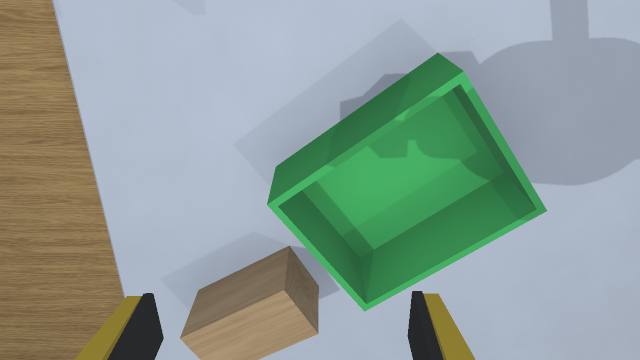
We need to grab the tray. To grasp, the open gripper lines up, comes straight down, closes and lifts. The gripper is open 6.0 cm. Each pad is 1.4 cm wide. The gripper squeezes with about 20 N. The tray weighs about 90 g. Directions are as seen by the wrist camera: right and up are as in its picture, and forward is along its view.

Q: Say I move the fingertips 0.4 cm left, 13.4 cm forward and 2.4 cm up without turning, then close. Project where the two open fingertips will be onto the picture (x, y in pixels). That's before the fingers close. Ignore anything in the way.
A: (243, 196) and (352, 194)

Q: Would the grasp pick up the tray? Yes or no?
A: Yes

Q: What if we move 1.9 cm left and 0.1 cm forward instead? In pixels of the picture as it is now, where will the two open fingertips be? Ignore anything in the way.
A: (81, 314) and (328, 312)
